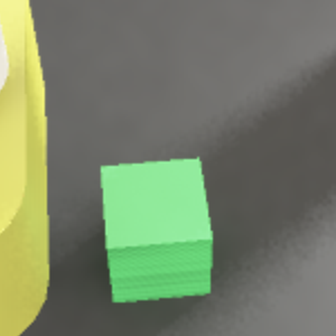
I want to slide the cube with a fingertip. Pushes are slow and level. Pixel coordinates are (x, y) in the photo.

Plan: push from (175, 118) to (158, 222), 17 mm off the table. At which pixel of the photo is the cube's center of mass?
(156, 231)

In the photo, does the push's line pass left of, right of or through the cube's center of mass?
Through it

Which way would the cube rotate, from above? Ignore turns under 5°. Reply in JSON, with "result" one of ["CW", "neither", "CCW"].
{"result": "neither"}
